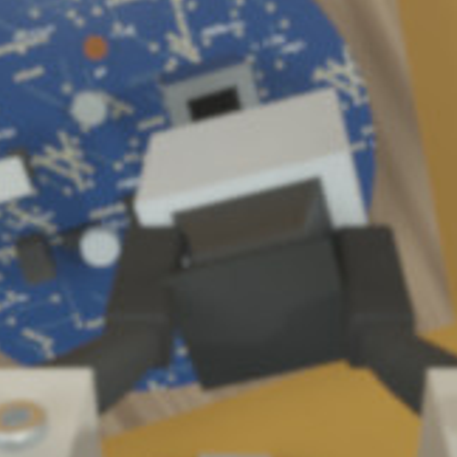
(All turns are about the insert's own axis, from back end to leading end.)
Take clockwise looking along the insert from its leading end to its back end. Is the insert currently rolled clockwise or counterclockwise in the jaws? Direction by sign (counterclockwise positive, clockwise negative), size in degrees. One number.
-15

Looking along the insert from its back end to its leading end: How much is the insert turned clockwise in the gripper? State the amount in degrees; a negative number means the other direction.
-15
